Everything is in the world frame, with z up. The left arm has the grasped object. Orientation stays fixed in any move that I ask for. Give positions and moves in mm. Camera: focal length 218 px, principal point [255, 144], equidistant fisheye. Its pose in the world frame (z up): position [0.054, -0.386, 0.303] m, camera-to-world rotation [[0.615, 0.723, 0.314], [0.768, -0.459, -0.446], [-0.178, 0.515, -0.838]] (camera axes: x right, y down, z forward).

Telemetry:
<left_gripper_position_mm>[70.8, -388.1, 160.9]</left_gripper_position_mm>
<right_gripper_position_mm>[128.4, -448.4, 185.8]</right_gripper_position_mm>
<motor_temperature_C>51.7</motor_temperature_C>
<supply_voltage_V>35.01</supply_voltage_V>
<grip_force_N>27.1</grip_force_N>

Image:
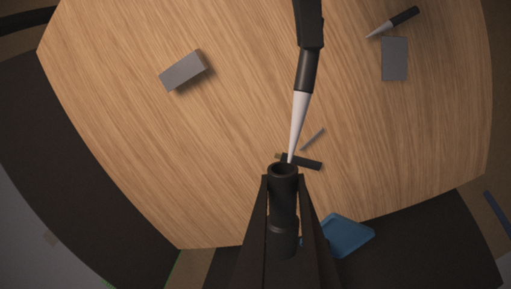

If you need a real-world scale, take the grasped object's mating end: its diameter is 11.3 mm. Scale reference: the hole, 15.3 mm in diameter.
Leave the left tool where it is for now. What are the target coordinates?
[70.8, -388.1, 160.9]

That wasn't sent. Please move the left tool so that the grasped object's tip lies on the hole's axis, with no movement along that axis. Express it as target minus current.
[-2.2, -3.5, -1.4]
